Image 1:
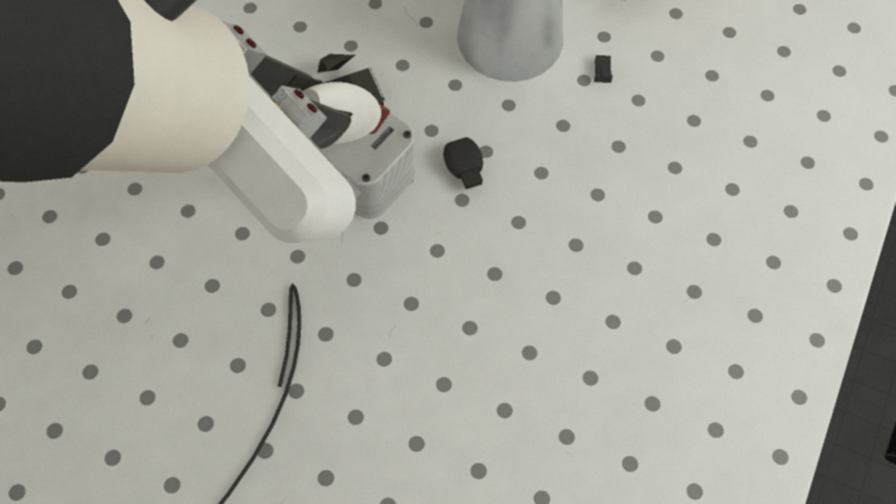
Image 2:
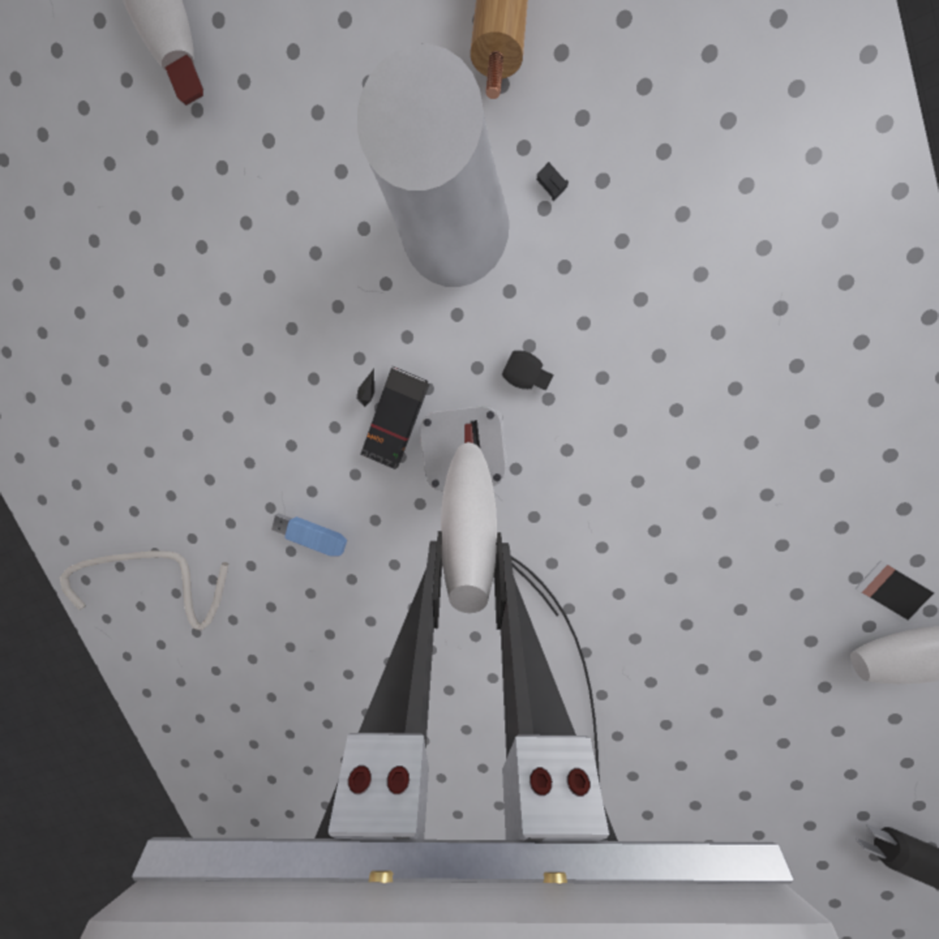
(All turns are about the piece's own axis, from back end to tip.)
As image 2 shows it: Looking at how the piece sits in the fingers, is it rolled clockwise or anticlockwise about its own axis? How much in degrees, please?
Anticlockwise, 6.9 degrees
